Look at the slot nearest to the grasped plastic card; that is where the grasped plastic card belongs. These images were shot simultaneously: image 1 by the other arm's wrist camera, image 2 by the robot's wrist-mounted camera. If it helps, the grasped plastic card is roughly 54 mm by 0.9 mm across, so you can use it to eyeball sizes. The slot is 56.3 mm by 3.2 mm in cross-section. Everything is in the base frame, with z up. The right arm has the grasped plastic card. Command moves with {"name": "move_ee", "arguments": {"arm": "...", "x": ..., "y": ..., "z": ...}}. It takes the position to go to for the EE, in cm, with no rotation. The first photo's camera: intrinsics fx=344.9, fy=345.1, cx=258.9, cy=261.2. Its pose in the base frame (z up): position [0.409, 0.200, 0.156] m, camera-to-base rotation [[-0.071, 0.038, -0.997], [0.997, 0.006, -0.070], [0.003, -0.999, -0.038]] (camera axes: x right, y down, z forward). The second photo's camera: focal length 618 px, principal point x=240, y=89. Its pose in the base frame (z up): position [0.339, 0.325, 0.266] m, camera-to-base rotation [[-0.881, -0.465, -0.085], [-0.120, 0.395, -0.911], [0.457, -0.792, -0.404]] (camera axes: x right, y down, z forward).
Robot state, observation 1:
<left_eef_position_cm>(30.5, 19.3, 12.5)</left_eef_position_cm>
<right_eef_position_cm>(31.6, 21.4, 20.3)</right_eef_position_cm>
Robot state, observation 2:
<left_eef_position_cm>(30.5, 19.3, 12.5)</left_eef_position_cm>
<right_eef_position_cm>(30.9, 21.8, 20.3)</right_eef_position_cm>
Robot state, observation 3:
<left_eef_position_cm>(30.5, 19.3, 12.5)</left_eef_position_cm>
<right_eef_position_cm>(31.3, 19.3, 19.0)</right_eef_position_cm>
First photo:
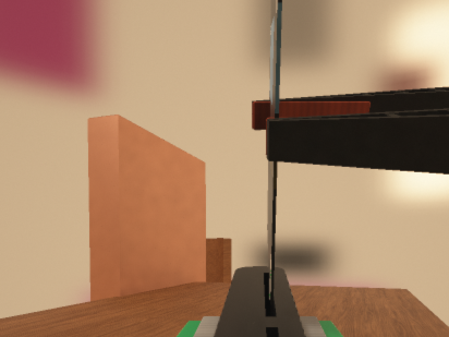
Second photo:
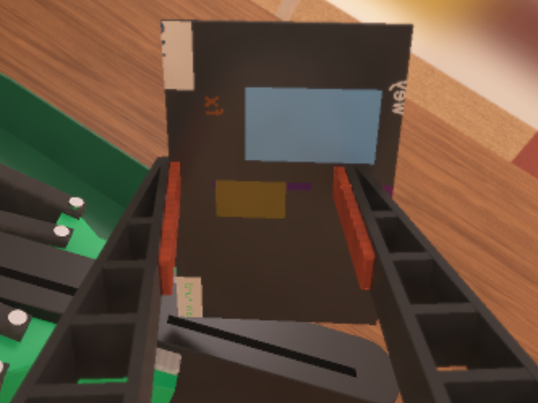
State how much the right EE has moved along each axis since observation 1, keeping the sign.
(-0.3, -2.1, -1.3)
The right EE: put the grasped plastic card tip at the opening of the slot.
{"name": "move_ee", "arguments": {"arm": "right", "x": 31.1, "y": 19.3, "z": 17.9}}
